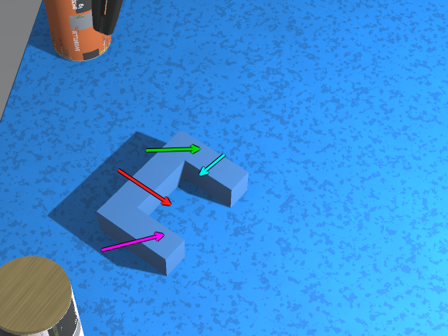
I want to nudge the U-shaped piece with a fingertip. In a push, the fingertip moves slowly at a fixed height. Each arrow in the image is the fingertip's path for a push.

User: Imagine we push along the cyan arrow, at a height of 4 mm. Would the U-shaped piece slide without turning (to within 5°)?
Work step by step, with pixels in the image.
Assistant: The push goes from (223, 155) to (200, 174).
In the image, it goes mostly left.
The center of mass is at (167, 196). Projected to the push's height, it's at (167, 202).
The push's line passes through the center of mass.
Pushing left, through the center of mass, slides it with almost no turn.
Answer: Yes.
